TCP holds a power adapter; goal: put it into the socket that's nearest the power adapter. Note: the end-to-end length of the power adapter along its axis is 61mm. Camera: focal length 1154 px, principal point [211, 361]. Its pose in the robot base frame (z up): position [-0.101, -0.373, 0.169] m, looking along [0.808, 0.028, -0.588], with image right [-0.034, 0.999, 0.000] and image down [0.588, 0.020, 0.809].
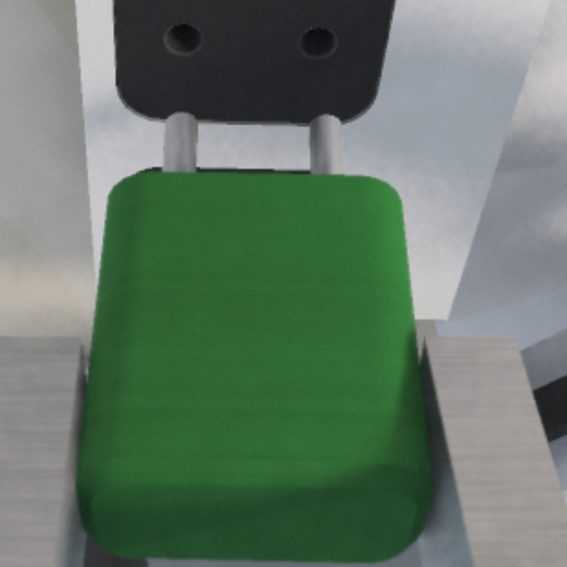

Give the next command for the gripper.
It's lined up and straight, so guide it straight in.
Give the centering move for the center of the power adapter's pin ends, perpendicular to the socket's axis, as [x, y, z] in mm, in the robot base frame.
[0.0, 0.0, 0.0]
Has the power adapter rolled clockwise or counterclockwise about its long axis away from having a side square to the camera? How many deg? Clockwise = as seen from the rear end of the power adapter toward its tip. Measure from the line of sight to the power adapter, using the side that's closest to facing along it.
2 deg clockwise
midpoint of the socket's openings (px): [251, 41]
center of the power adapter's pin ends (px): [253, 123]
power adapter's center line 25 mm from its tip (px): [253, 262]
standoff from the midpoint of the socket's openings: 16.8 mm
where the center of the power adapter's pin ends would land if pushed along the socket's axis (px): [251, 41]
